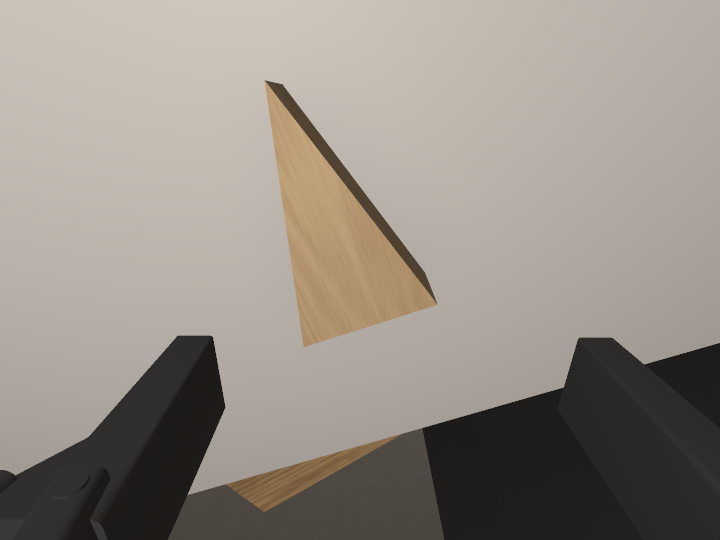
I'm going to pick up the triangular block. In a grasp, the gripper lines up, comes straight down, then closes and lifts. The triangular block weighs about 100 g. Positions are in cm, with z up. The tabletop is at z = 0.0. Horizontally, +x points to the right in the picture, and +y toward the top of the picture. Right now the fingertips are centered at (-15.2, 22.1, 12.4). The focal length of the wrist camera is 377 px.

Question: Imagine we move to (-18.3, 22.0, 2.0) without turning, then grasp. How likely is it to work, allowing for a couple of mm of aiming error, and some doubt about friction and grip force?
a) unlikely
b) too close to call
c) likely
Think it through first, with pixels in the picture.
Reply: Open fingertips: (226, 240) and (402, 242)
Their height above the table: 2.0 cm
Way in: a finger hits the triangular block at (406, 263).
Answer: a

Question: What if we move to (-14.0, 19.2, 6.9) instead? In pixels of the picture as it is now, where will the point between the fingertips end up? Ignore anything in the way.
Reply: (408, 342)

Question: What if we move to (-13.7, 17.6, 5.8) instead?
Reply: (409, 357)

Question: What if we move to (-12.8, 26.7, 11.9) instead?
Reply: (510, 191)

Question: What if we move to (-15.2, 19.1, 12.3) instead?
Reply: (390, 453)
